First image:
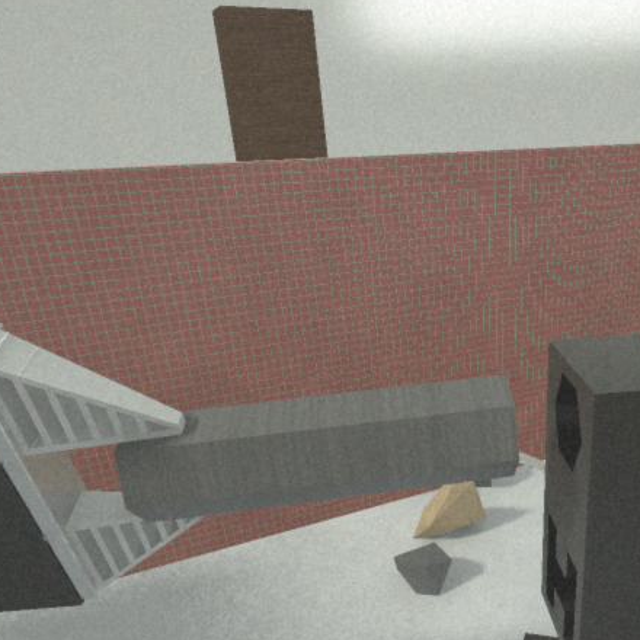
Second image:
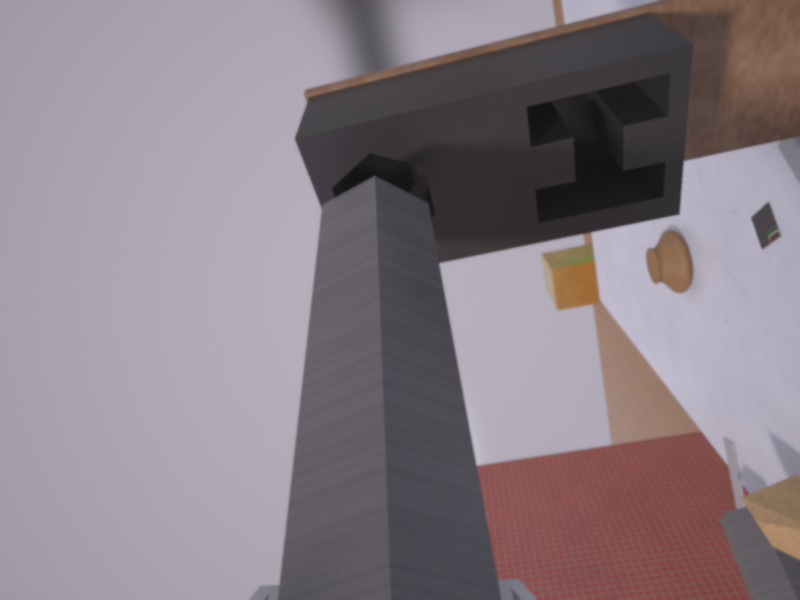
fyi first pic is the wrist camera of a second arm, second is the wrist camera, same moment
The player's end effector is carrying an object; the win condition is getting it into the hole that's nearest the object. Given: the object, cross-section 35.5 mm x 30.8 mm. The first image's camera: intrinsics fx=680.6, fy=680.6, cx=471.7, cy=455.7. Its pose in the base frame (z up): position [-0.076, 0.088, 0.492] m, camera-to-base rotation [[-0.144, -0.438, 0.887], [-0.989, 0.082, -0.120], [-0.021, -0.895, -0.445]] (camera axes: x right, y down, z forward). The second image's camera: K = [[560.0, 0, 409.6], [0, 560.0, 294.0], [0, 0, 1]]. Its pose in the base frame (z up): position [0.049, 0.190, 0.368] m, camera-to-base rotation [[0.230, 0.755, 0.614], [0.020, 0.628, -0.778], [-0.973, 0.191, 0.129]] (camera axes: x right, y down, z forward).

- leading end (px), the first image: (509, 426)
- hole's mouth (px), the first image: (567, 422)
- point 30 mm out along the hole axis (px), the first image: (483, 428)
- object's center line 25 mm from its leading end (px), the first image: (437, 434)
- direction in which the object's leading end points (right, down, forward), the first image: [0.99, -0.12, 0.10]
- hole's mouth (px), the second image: (384, 201)
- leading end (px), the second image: (376, 230)
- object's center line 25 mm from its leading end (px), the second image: (377, 280)
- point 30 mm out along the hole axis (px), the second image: (382, 252)
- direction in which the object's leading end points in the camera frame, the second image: [-0.07, -0.62, 0.78]
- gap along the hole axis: 21.5 mm
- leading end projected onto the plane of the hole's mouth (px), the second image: (377, 195)
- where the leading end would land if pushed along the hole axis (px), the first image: (569, 421)
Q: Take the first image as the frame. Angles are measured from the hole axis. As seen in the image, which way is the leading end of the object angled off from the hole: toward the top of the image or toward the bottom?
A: top
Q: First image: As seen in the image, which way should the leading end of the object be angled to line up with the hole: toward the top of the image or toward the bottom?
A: bottom
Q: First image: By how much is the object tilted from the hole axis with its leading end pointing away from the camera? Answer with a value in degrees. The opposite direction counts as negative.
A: -1
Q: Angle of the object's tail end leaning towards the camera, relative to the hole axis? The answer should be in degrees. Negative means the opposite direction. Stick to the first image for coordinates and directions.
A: -1
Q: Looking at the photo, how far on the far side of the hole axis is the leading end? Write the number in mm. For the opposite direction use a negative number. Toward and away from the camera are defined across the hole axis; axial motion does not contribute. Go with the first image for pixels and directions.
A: -3.2
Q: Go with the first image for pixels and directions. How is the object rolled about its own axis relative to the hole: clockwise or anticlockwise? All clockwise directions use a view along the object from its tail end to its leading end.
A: clockwise
